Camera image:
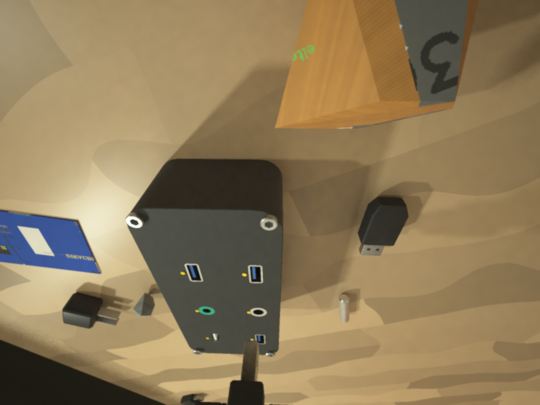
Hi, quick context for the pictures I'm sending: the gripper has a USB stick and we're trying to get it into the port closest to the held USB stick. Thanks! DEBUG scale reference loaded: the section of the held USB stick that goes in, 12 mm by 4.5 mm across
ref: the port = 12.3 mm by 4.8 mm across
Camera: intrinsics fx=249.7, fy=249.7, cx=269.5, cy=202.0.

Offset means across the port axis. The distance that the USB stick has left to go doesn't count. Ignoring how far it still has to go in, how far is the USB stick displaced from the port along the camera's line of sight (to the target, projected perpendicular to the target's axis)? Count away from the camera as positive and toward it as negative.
-3 mm
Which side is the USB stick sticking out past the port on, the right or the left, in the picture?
right
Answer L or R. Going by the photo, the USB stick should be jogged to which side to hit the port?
L
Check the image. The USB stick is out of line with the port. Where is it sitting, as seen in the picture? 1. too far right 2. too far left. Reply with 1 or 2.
1
